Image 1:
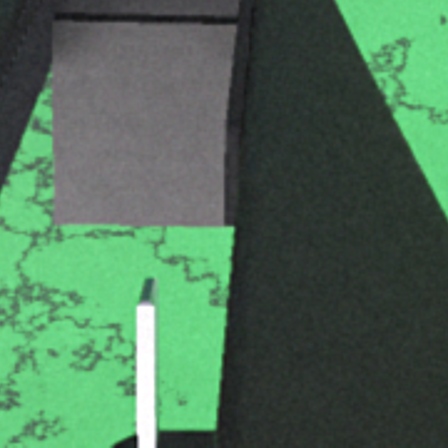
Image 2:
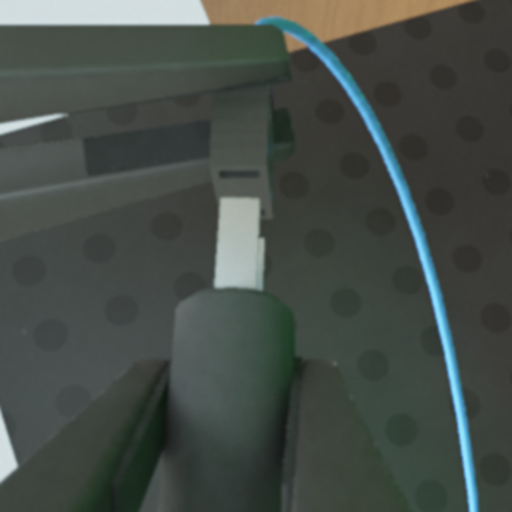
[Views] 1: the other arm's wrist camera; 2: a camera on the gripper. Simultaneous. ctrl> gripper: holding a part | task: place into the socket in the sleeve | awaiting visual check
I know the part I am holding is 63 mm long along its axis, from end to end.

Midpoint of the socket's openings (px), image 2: (242, 194)
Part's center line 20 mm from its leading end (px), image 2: (238, 326)
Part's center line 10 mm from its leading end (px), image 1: (211, 383)
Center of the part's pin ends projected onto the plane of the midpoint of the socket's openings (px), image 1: (212, 204)
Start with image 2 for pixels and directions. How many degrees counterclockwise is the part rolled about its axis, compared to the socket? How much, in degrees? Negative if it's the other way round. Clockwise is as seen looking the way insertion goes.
-1
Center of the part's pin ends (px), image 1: (211, 288)
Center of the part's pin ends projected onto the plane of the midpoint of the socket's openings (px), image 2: (244, 175)
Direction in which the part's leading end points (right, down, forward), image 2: [-0.01, -0.90, 0.44]
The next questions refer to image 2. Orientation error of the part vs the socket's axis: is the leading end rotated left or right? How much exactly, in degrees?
2° right
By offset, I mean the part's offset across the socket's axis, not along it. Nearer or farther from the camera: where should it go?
farther
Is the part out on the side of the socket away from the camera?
No
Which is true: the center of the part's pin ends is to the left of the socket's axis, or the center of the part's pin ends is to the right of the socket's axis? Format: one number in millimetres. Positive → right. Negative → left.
0.2
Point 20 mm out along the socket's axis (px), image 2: (240, 293)
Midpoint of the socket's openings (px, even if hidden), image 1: (151, 206)
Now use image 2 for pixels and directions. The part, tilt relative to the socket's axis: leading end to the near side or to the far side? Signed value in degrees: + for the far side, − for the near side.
1
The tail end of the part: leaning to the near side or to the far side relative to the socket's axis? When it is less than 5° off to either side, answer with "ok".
ok
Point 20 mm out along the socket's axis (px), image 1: (150, 395)
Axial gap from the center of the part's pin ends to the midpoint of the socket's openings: 8.9 mm
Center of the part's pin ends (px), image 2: (243, 219)
